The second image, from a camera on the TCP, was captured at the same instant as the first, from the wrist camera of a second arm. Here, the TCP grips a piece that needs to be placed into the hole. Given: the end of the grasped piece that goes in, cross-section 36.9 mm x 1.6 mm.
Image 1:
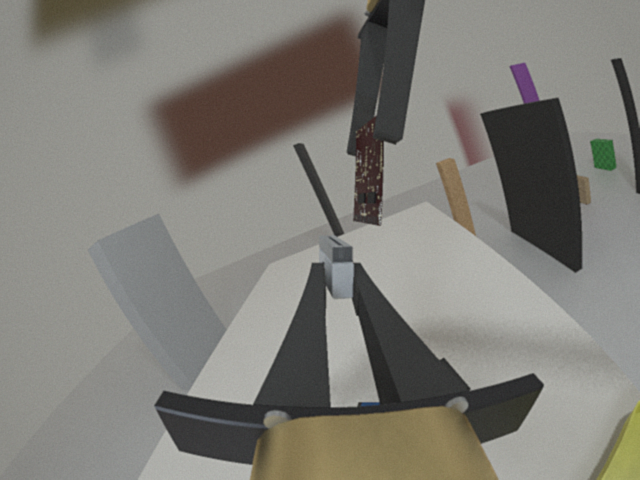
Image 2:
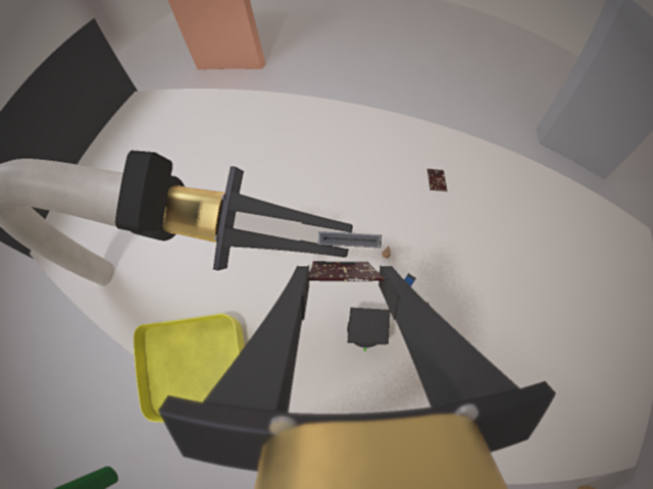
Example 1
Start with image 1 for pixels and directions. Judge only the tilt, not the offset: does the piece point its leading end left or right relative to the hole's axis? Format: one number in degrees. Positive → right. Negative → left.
-3
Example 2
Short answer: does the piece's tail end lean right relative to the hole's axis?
Yes
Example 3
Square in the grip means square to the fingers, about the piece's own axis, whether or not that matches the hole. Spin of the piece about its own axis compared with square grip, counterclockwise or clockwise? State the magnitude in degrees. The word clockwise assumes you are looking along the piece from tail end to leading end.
0°
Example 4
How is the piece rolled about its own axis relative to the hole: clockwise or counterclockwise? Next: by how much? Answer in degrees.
Counterclockwise, 3°
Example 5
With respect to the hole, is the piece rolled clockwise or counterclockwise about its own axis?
Counterclockwise
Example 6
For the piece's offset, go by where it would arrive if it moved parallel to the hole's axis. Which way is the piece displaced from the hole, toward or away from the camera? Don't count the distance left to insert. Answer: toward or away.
toward
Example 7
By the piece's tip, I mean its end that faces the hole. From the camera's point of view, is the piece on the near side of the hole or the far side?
The near side.
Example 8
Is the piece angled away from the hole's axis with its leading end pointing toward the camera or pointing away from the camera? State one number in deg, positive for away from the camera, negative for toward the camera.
-1
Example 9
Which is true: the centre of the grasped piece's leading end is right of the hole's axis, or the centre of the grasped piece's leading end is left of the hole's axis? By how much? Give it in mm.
Right, 16 mm
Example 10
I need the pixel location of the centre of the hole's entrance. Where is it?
(333, 240)
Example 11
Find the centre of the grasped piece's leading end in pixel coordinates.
(365, 223)
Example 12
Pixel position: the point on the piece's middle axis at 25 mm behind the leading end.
(367, 174)
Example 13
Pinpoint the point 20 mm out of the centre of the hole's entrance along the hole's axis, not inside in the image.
(333, 201)
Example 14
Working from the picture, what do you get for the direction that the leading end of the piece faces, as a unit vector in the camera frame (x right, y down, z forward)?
[-0.04, 0.99, 0.12]
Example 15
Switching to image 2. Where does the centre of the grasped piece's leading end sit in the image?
(340, 262)
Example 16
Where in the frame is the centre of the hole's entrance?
(350, 239)
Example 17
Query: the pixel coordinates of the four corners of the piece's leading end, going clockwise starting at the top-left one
(312, 260), (367, 261), (367, 263), (312, 263)
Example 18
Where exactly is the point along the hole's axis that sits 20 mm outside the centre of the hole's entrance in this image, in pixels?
(352, 240)
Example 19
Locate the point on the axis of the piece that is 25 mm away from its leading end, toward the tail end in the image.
(342, 269)
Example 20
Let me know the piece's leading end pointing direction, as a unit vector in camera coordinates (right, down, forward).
[0.00, -0.10, 1.00]
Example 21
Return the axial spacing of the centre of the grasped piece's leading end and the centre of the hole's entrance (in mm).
9 mm
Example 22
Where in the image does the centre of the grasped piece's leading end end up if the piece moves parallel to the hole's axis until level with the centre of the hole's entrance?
(339, 260)
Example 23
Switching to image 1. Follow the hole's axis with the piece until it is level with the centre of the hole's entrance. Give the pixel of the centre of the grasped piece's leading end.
(365, 240)
